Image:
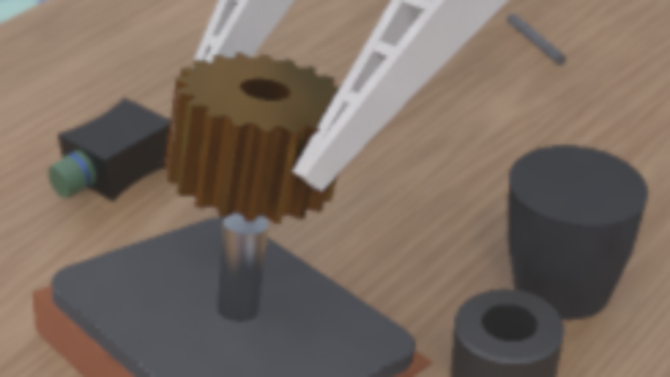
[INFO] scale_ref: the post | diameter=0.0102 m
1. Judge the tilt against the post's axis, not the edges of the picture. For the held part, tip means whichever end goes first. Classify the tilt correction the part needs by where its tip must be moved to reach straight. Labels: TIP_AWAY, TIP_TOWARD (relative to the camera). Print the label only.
TIP_TOWARD

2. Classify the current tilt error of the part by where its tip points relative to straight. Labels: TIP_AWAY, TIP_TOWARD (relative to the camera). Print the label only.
TIP_AWAY

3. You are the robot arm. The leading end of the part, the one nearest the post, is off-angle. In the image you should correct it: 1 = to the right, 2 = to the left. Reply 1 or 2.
1

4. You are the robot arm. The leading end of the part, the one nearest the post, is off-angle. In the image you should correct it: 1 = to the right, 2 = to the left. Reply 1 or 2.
1
